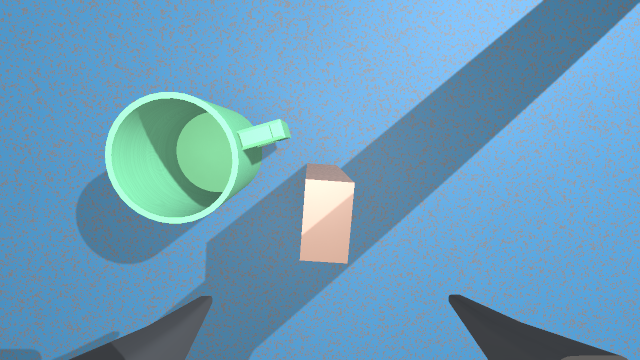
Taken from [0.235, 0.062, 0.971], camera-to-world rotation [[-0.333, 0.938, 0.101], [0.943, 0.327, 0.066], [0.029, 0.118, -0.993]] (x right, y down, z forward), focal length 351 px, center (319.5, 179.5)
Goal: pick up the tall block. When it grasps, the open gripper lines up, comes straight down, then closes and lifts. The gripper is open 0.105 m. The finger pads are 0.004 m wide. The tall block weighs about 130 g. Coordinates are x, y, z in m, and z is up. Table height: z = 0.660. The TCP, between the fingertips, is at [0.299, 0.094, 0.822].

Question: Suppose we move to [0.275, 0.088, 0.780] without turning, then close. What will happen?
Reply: It's held firmly, and lifts cleanly.

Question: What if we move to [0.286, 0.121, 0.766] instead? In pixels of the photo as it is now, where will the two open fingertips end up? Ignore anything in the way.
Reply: [287, 251] and [460, 251]

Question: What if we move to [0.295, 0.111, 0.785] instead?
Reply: [261, 272] and [451, 271]
